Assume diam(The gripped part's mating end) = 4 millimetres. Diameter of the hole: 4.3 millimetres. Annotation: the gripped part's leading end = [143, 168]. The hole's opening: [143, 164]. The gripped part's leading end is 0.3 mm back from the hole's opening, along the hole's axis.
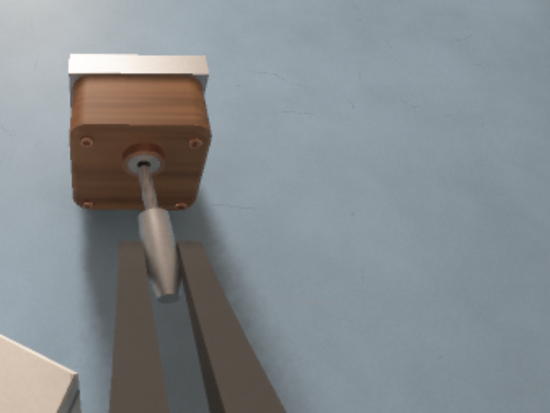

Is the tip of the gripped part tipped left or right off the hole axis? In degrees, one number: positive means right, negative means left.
-6
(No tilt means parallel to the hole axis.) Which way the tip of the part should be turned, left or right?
It should be turned to the right.
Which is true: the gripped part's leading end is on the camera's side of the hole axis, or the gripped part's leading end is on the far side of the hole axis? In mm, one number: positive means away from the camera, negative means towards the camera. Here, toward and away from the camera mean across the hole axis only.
1.3
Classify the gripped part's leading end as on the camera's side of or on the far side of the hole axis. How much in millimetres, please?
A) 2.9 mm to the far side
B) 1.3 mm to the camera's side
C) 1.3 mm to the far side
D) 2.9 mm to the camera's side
C
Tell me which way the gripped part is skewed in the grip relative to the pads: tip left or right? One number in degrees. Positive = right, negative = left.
-5
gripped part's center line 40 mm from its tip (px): [167, 289]
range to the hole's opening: 15.5 cm
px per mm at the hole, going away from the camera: 2.0
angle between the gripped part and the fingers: 24 deg
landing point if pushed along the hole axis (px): [143, 167]
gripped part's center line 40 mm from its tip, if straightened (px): [151, 289]
